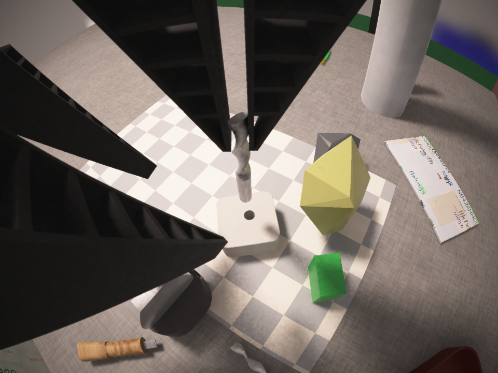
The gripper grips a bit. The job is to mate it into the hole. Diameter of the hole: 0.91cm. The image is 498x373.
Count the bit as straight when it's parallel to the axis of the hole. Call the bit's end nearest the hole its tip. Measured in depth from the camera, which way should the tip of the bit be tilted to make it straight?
Toward the camera

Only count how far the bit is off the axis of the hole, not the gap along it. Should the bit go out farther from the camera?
Yes

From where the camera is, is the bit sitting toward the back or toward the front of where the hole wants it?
front

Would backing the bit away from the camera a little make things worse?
No
